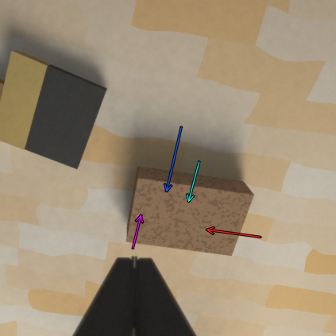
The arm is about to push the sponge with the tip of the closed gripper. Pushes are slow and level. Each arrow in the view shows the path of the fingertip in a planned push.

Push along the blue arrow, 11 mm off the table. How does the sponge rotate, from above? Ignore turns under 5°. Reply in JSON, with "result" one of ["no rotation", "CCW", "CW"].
{"result": "CCW"}
